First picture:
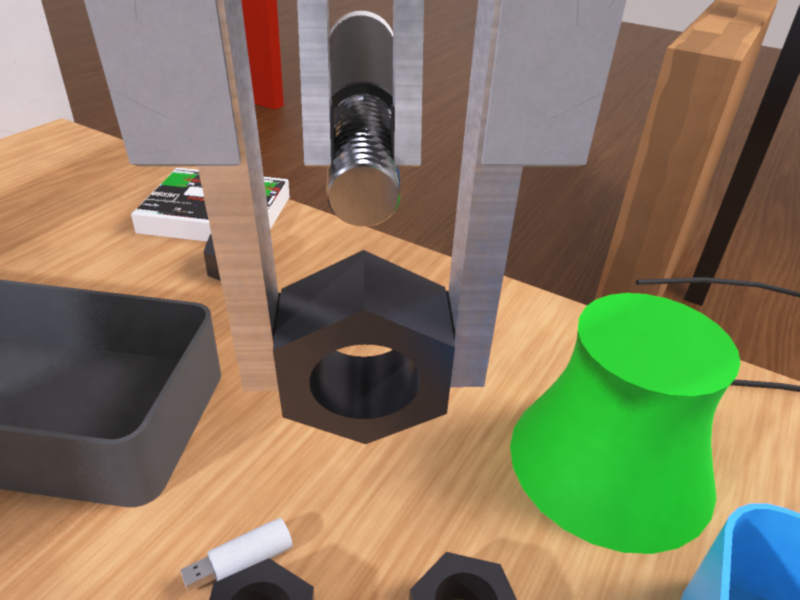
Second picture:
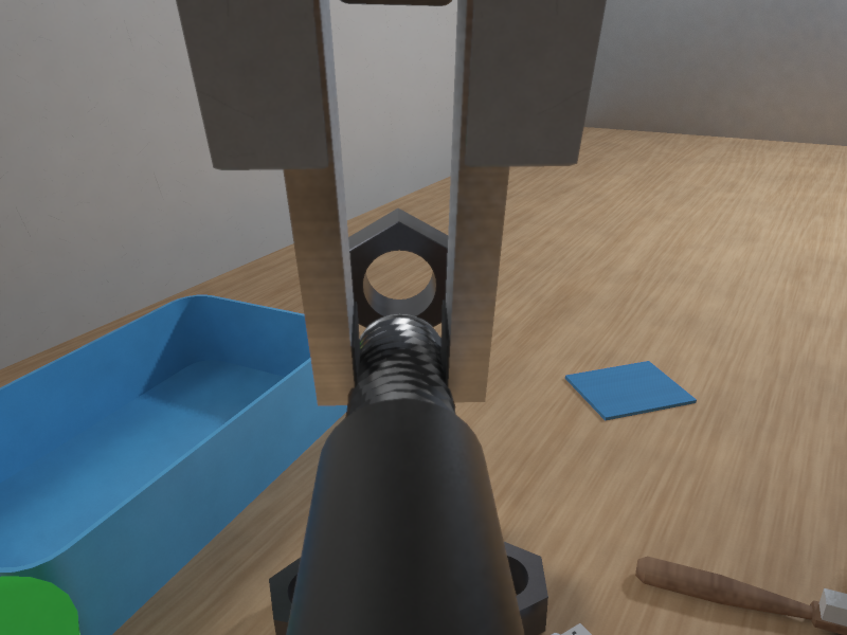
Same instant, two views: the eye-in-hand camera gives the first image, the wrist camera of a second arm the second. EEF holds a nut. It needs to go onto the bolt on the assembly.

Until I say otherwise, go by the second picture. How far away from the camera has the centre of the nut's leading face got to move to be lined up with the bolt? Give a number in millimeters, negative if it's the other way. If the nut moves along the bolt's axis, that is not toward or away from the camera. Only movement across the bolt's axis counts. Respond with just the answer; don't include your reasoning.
-0.2
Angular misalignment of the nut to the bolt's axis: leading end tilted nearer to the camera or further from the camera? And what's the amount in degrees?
0°
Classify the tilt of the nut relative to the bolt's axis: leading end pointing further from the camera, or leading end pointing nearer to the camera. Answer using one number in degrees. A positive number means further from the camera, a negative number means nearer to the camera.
0
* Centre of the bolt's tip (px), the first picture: (363, 197)
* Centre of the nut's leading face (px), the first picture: (364, 321)
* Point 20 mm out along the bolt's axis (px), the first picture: (364, 234)
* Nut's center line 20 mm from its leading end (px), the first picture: (365, 382)
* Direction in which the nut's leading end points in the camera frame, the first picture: [-0.05, -0.65, 0.75]
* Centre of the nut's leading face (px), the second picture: (399, 285)
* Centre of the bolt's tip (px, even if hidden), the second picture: (400, 354)
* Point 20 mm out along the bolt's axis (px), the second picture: (399, 325)
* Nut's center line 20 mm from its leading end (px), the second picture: (399, 268)
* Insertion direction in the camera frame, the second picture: [0.04, 0.36, -0.93]
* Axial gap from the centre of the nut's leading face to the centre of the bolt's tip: 56.7 mm
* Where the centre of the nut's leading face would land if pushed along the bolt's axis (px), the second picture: (401, 355)
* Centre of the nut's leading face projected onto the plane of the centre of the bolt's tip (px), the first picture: (362, 198)
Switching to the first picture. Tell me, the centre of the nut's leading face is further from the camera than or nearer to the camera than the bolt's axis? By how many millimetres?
Further, 0.2 mm
